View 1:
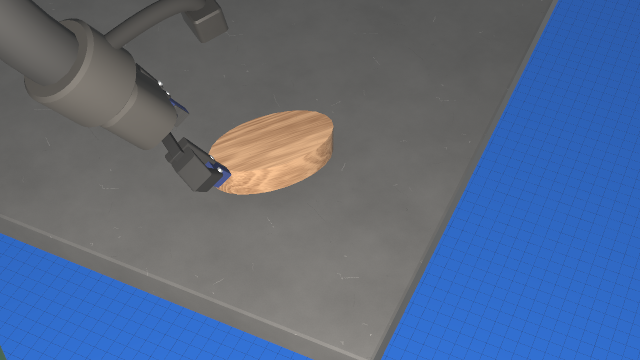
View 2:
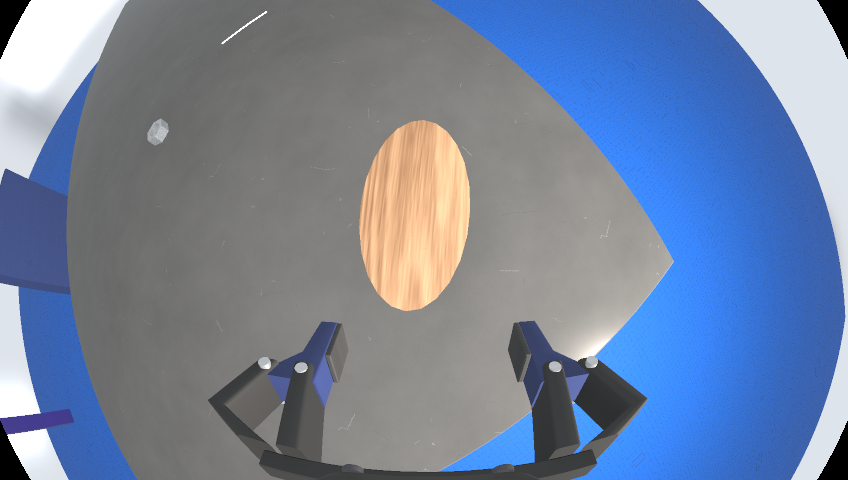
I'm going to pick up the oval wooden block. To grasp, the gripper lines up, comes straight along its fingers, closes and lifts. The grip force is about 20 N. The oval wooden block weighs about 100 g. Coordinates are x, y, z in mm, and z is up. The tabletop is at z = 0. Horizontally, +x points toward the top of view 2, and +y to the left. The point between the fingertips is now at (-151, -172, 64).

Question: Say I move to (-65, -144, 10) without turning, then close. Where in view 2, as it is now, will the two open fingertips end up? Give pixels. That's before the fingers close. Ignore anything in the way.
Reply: (335, 193) and (440, 191)

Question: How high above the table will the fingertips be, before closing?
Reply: 10 mm

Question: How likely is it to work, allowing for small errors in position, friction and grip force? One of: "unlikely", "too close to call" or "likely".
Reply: unlikely

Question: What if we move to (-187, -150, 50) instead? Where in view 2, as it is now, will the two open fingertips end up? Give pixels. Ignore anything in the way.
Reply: (314, 400) and (456, 407)

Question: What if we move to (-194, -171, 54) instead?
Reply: (352, 421) and (500, 421)
